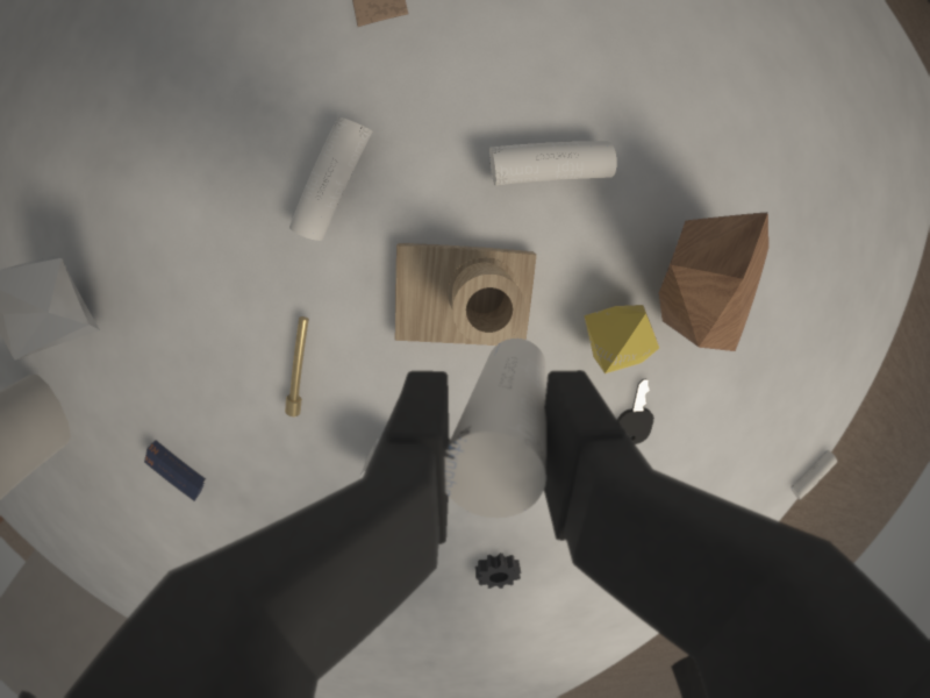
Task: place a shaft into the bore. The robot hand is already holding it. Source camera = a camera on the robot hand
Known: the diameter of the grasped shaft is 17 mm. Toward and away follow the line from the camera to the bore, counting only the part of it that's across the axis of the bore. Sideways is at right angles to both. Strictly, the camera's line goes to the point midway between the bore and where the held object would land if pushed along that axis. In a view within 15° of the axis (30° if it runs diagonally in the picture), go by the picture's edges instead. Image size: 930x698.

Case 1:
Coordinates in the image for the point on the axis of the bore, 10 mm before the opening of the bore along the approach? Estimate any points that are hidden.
(492, 318)
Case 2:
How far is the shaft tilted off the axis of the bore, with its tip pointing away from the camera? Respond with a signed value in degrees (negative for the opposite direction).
10
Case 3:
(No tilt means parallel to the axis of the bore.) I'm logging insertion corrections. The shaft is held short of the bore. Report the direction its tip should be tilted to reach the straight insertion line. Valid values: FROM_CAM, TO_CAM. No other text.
TO_CAM
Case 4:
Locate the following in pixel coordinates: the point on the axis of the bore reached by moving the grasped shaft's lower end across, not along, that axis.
(503, 353)
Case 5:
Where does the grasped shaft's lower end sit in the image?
(516, 367)
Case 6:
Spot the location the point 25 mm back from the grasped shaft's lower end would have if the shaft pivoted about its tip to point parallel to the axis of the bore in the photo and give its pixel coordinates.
(533, 414)
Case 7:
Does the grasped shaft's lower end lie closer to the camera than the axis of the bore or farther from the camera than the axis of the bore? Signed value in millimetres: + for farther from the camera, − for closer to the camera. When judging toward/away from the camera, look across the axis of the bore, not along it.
5.5
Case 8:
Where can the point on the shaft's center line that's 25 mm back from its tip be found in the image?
(508, 404)
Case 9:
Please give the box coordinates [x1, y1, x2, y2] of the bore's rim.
[465, 287, 512, 332]
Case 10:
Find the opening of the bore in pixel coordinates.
(489, 310)
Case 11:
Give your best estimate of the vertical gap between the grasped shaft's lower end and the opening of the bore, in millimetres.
41.1
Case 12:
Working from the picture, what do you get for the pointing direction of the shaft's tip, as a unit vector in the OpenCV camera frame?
[0.20, -0.29, 0.94]
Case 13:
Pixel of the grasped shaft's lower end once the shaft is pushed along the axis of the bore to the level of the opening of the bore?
(499, 321)
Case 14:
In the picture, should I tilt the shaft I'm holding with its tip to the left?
Yes
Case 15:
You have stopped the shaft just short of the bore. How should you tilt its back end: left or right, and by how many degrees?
Right, 11°
